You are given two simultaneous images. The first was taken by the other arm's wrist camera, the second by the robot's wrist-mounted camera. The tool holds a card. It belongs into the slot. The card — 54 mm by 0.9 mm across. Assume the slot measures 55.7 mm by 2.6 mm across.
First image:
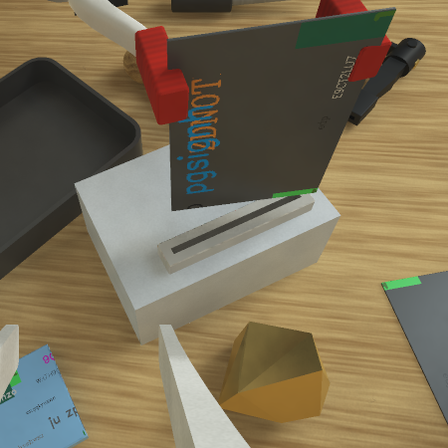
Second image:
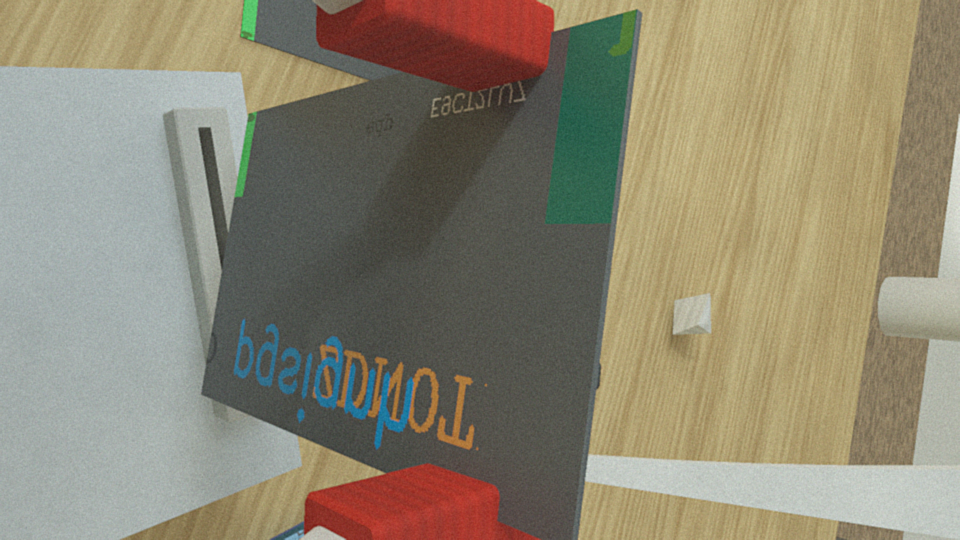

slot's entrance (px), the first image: (237, 222)
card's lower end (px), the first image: (243, 201)
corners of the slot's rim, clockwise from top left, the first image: (170, 248), (297, 191), (301, 196), (173, 254)
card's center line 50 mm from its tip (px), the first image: (260, 118)
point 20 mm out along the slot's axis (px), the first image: (242, 193)
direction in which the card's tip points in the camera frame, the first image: [0.10, 0.52, 0.85]
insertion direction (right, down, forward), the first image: [0.09, 0.57, 0.82]
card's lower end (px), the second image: (226, 252)
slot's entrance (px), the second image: (227, 266)
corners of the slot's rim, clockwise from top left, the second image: (197, 127), (210, 126), (254, 395), (242, 399)
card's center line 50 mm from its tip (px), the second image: (386, 260)
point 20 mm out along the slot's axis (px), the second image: (270, 267)
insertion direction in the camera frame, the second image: [-0.67, -0.02, 0.74]
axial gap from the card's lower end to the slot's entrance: 9 mm
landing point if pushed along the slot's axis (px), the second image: (210, 252)
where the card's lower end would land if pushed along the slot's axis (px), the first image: (240, 212)
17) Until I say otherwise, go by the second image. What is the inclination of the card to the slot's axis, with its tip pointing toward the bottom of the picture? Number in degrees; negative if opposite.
-1.2
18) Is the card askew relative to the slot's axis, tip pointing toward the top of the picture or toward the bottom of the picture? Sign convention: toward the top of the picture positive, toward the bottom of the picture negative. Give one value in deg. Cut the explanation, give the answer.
1.2
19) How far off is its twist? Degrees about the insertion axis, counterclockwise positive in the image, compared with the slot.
-18.7
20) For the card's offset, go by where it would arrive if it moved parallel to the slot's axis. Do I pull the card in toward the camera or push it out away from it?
Push it out away from the camera, 3 mm.
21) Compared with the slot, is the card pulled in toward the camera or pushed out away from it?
Pulled in
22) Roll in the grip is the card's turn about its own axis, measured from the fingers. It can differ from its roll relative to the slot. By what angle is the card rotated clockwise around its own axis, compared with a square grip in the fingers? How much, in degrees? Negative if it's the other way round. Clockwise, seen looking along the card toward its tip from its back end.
7.6
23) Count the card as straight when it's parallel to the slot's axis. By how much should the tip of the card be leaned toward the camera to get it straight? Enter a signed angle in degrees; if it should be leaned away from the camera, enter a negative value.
-2.7°
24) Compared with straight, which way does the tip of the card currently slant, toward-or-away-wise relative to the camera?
Toward the camera
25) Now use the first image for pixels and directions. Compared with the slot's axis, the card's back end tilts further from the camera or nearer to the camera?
nearer
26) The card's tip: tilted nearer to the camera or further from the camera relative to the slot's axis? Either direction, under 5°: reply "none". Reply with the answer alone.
none
